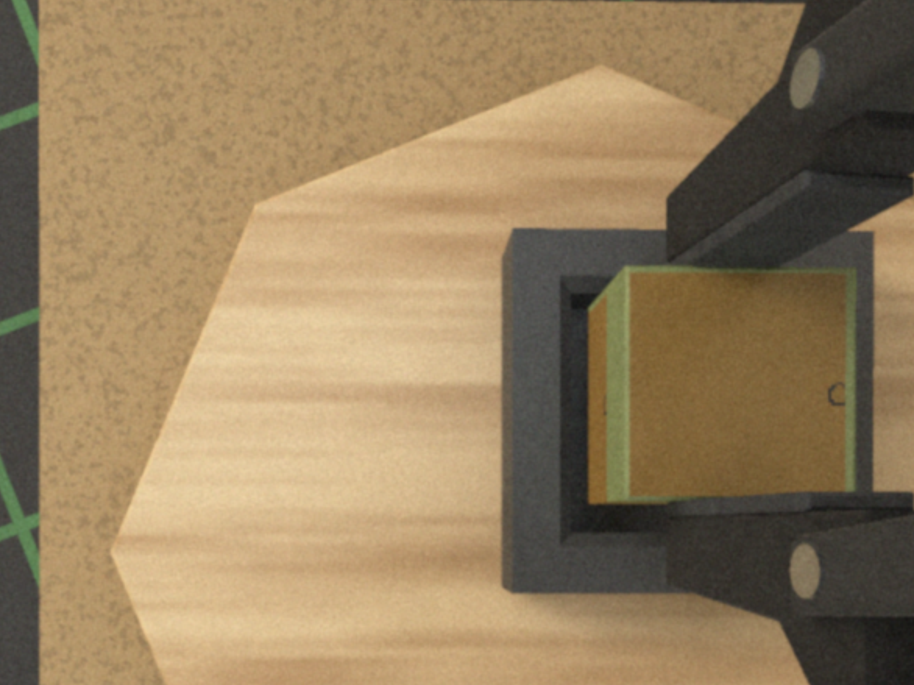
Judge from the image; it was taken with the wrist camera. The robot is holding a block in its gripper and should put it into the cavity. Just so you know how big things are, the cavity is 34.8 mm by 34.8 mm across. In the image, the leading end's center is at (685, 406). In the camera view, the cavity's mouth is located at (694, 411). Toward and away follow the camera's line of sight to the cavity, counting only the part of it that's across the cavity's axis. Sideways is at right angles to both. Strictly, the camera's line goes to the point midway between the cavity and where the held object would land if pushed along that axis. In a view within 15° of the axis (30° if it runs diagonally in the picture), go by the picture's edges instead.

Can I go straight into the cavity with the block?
Yes. It's lined up and straight, so slide it straight in.
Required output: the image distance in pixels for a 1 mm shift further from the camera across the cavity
6.9
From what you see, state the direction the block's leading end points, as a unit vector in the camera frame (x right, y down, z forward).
[-0.03, -0.01, 1.00]
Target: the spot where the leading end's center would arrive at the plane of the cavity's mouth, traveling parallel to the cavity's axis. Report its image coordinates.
(674, 410)
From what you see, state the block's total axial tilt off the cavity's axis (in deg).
0
